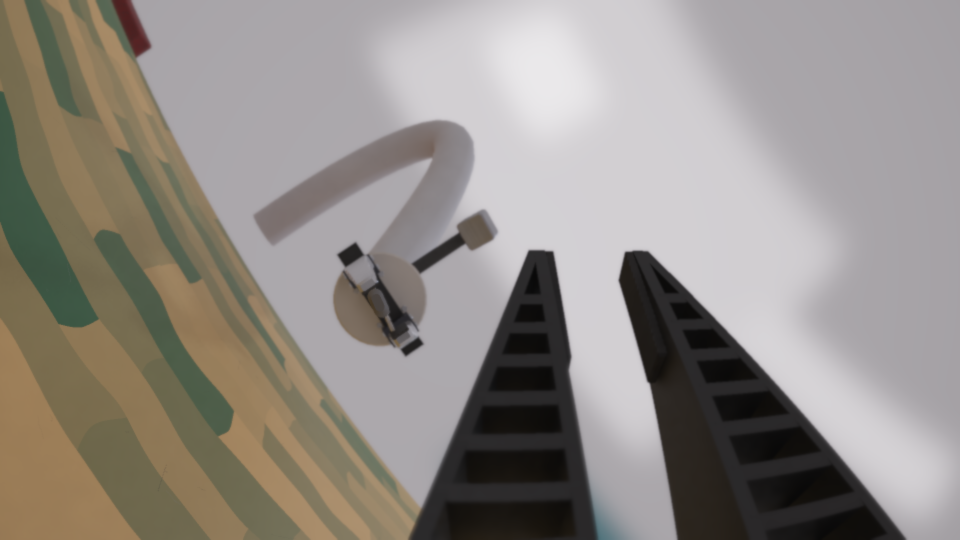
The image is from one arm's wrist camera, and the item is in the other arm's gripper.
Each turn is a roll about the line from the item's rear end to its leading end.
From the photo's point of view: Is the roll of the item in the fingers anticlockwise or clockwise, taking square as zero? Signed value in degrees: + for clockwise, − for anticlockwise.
9

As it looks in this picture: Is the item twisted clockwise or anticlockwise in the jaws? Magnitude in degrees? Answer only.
Clockwise, 9°
